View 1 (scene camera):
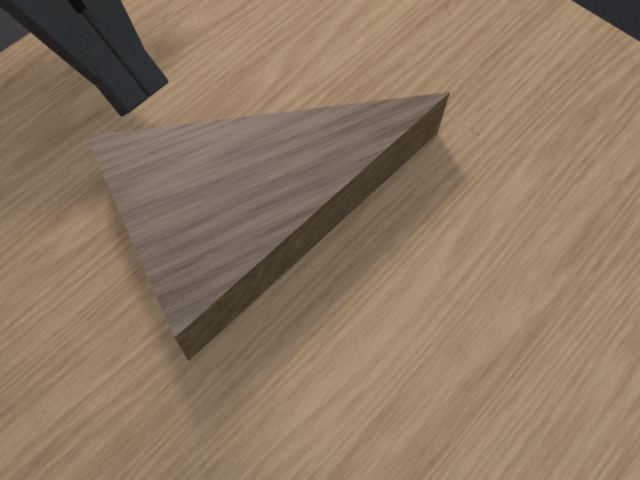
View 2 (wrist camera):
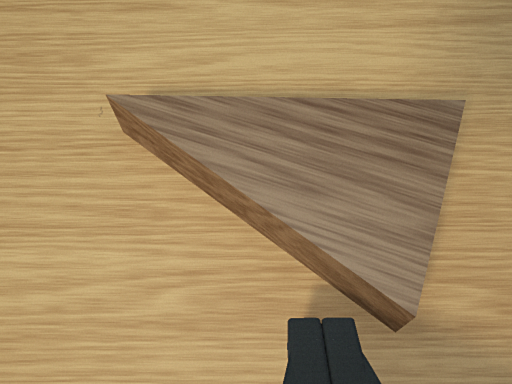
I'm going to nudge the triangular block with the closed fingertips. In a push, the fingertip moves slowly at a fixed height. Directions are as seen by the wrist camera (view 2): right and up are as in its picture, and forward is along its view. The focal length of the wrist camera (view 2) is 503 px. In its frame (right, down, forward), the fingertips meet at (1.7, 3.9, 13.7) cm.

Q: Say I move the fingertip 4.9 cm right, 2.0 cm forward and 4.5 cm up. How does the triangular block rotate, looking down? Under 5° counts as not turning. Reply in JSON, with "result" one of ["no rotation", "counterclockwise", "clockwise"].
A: {"result": "counterclockwise"}
